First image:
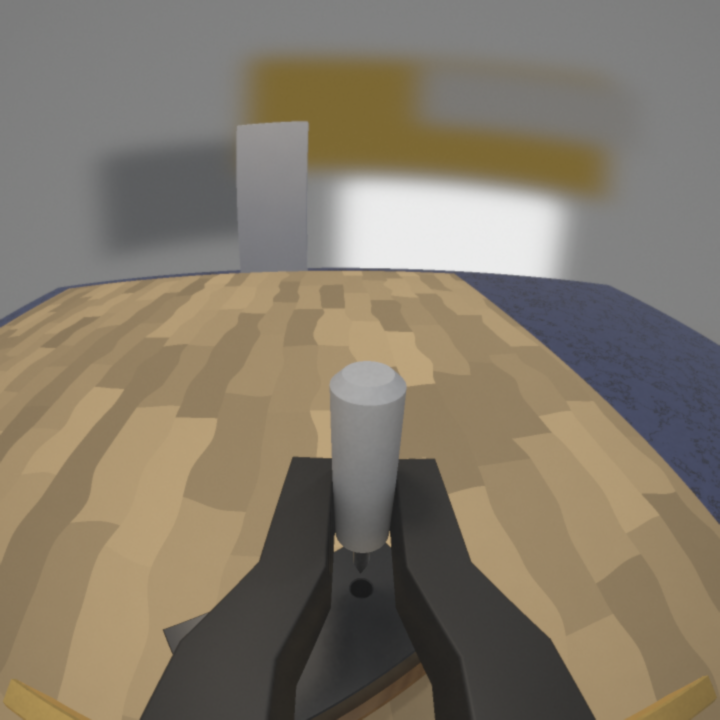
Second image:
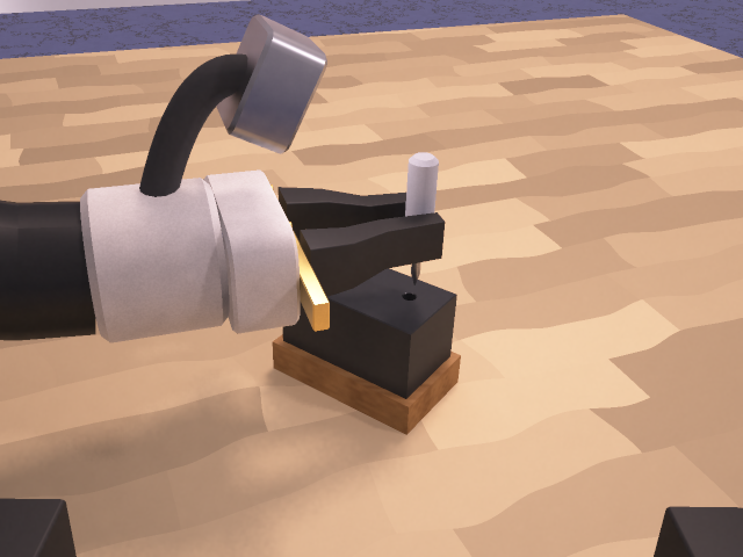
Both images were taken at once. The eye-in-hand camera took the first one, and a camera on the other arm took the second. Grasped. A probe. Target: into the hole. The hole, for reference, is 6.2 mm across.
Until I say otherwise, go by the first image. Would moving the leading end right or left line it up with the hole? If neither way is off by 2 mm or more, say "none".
none

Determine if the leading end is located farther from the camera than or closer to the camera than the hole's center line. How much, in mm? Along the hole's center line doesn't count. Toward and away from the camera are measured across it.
farther, 2.3 mm

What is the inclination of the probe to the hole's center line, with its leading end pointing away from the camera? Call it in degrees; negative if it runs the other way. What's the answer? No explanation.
0
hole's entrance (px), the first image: (361, 588)
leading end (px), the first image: (360, 572)
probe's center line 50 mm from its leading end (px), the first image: (366, 432)
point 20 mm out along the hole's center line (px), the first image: (363, 552)
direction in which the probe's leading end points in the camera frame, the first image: [-0.03, 0.90, 0.44]
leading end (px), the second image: (414, 284)
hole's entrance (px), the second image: (409, 296)
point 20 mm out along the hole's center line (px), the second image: (412, 258)
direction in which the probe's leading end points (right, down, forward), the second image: [-0.03, 0.85, 0.53]
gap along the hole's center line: 5.6 mm
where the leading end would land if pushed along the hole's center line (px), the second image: (413, 295)
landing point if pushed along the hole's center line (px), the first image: (360, 581)
